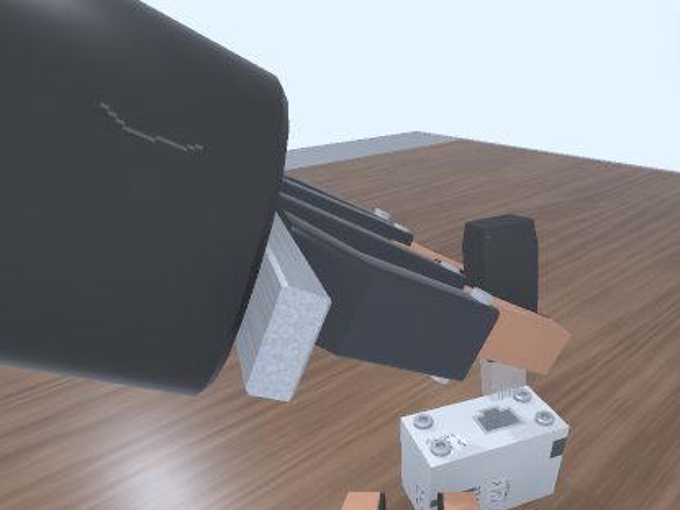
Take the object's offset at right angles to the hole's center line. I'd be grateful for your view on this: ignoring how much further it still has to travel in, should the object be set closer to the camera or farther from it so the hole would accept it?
closer
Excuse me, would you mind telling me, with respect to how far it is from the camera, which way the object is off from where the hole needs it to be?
Too far from the camera
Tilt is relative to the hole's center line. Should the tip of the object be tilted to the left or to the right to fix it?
The tip should be tilted to the left.
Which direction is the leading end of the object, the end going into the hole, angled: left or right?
right
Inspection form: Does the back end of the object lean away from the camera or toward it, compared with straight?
The back end leans 5.3° away from the camera.
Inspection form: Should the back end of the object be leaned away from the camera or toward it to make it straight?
The back end should be leaned 5.3° toward the camera.
